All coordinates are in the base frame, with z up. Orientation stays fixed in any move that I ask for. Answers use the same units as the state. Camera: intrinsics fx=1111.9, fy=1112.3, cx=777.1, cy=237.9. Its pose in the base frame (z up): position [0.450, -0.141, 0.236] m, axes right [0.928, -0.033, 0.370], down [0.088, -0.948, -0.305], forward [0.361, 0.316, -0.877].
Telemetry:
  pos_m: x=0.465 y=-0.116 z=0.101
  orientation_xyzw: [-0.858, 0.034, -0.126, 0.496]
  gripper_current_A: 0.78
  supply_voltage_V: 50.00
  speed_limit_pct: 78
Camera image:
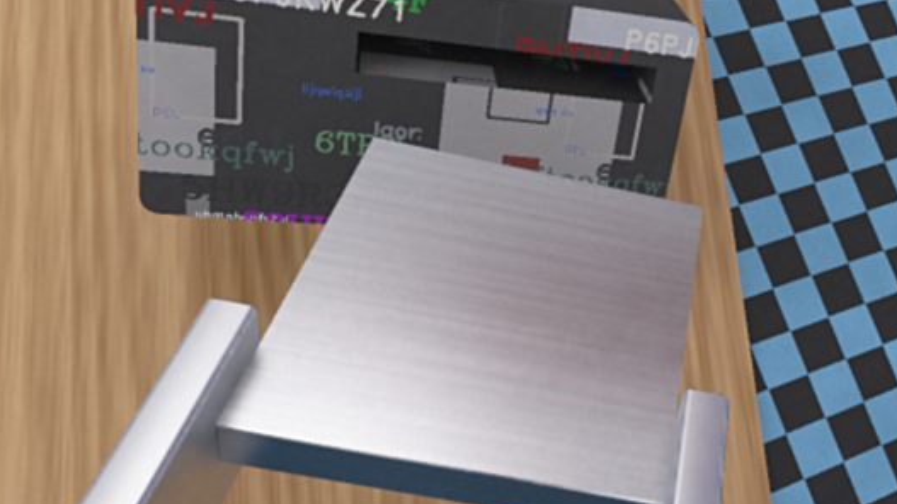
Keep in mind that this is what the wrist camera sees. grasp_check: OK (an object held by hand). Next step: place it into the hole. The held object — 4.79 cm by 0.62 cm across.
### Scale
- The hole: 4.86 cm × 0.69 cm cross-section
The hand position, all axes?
x=0.465 y=-0.116 z=0.101
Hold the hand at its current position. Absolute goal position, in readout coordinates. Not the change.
x=0.465 y=-0.116 z=0.101
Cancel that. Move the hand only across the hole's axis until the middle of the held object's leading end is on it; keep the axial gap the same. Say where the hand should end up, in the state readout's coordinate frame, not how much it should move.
x=0.463 y=-0.111 z=0.106
